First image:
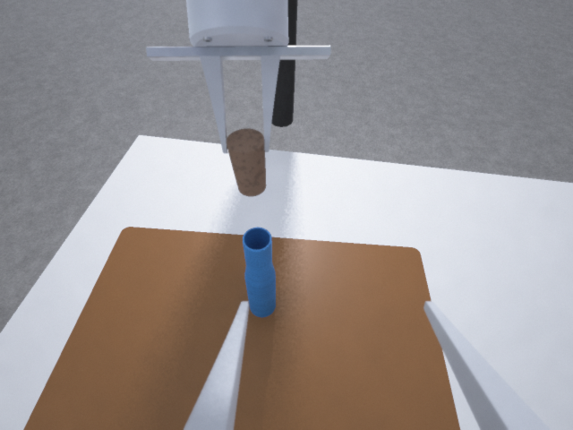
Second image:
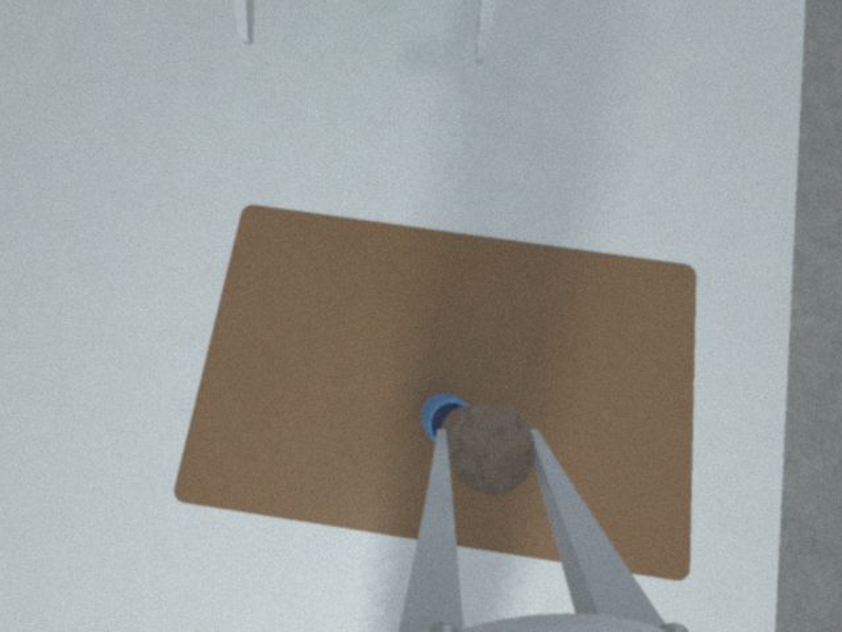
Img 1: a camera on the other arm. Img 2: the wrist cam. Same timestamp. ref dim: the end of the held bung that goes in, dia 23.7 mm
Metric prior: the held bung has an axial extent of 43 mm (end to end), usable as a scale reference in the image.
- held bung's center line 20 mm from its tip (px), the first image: (249, 166)
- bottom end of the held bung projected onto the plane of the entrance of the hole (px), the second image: (453, 422)
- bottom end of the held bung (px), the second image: (468, 434)
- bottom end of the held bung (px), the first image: (252, 186)
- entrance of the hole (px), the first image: (257, 238)
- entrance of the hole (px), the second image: (452, 424)
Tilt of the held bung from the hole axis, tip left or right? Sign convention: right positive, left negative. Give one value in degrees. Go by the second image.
-2.5
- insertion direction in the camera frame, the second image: [0.00, 0.19, 0.98]
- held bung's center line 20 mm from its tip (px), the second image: (477, 440)
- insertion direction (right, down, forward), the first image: [-0.02, 0.63, 0.78]
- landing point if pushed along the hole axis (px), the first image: (256, 239)
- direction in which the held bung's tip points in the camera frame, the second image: [-0.04, 0.19, 0.98]
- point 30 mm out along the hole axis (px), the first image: (255, 219)
